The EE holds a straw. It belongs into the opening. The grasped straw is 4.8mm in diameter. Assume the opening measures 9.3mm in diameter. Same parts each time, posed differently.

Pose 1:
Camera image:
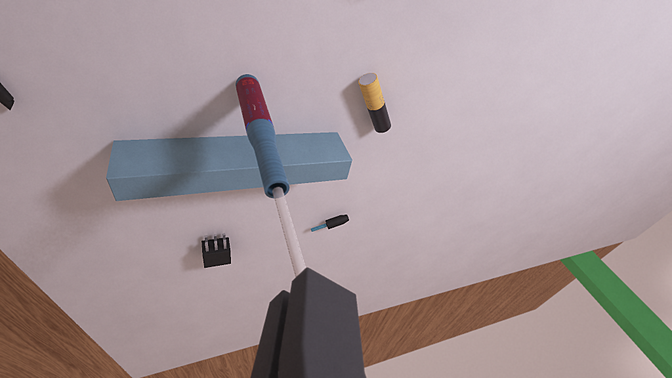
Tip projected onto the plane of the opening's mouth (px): (277, 189)

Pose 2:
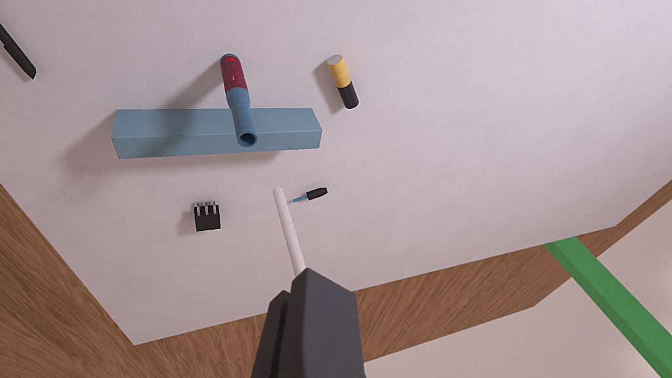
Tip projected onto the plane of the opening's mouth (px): (259, 123)

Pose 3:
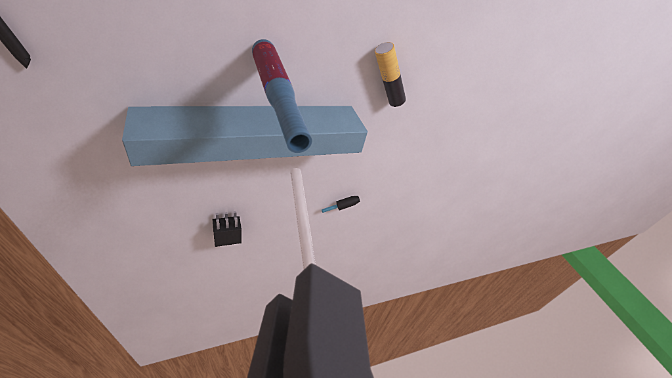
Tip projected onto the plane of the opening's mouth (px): (290, 155)

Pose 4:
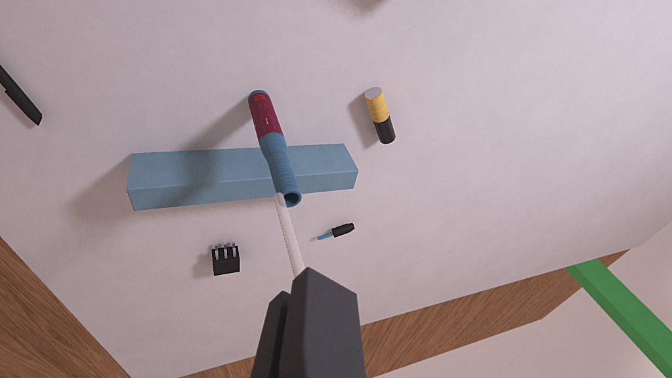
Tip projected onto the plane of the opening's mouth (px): (277, 193)

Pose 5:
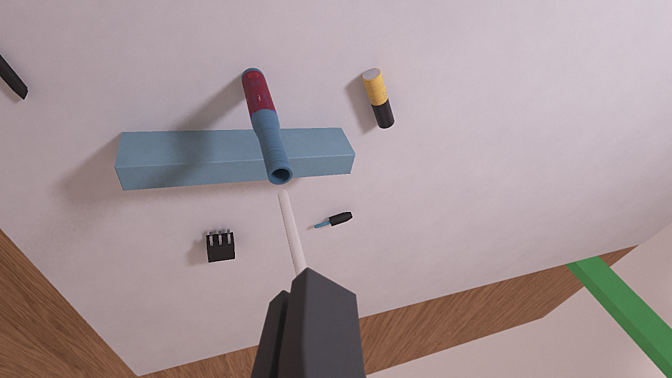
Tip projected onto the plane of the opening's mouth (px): (279, 183)

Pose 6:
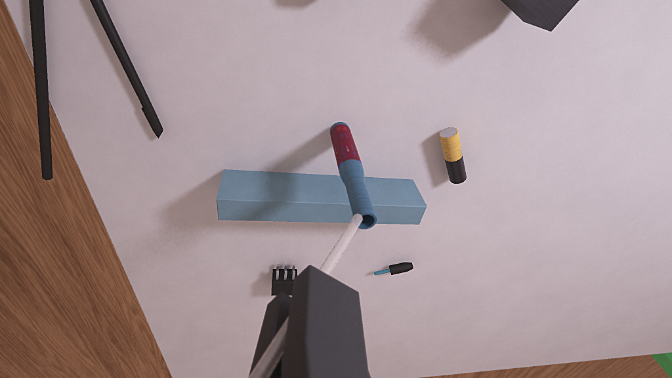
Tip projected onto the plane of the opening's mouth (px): (357, 216)

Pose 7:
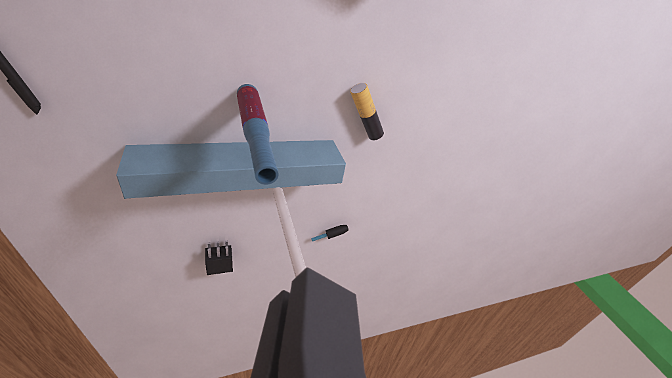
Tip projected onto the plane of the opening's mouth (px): (271, 169)

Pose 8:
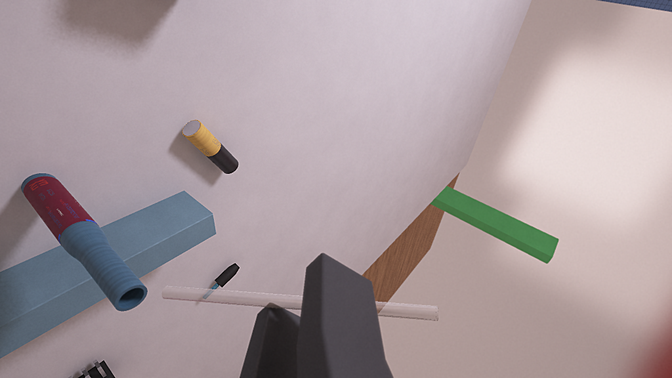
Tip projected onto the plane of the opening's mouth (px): (150, 275)
